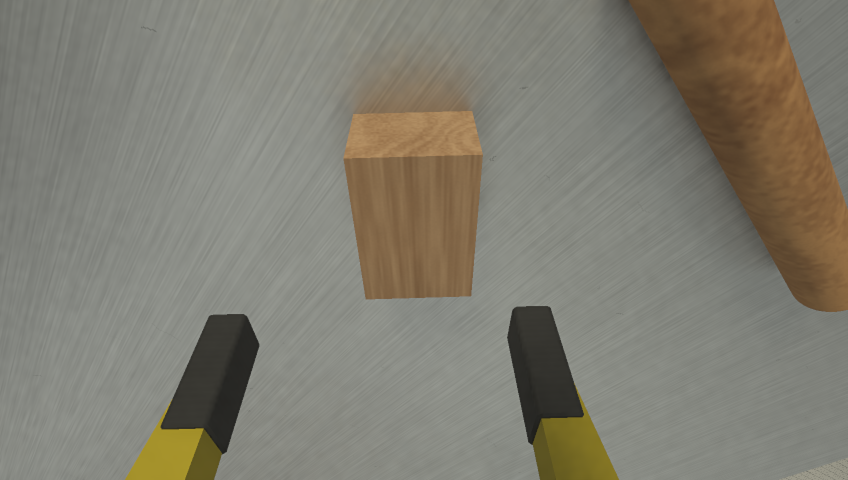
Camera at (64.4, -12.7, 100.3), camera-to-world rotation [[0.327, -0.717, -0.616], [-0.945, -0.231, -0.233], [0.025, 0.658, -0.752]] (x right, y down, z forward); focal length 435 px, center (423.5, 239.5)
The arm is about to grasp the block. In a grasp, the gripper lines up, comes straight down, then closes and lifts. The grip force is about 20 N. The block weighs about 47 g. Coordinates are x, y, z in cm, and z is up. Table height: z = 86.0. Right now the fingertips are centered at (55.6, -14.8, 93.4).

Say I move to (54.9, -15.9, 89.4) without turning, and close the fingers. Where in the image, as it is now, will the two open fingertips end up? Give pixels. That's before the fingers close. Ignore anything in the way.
(318, 251) and (509, 247)

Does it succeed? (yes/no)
no
